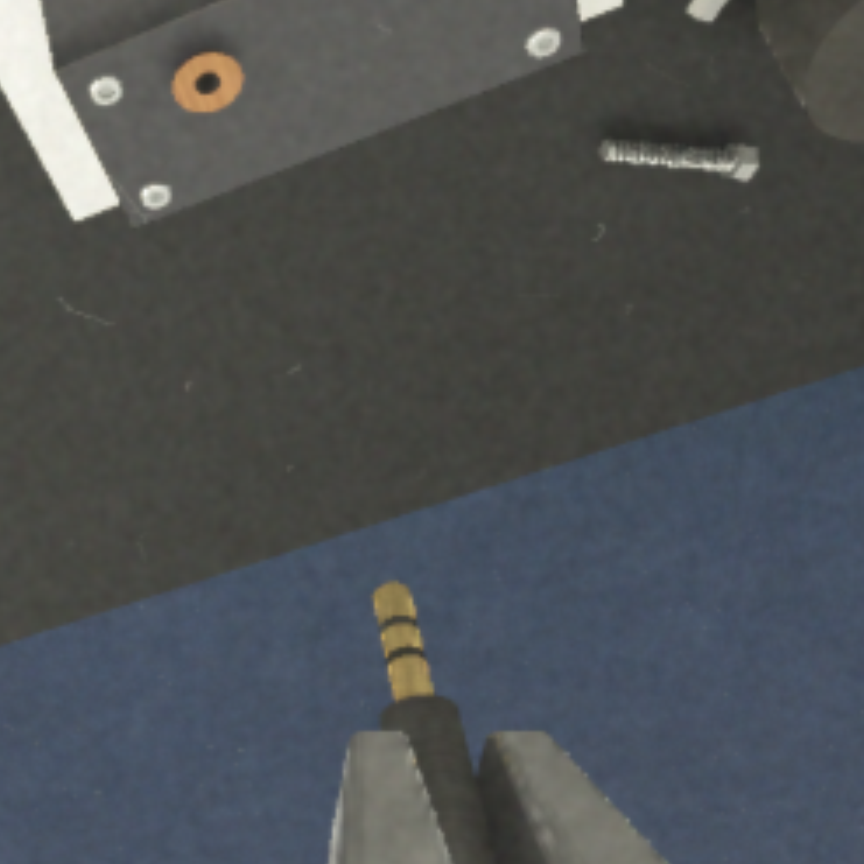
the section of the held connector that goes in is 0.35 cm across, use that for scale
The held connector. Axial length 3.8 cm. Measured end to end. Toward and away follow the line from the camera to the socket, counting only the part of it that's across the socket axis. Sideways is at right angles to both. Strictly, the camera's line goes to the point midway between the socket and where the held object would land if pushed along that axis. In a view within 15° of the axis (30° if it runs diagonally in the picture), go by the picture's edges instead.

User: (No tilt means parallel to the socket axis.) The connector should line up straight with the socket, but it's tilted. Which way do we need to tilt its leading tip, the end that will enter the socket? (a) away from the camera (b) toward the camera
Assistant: b
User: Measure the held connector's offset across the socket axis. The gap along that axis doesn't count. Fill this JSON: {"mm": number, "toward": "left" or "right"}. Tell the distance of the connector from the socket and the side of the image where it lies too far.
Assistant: {"mm": 2, "toward": "right"}
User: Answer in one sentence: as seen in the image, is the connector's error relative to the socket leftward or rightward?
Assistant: Its error is rightward.
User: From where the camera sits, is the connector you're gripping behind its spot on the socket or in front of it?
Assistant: In front
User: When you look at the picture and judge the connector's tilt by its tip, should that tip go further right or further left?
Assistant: The tip should go further left.
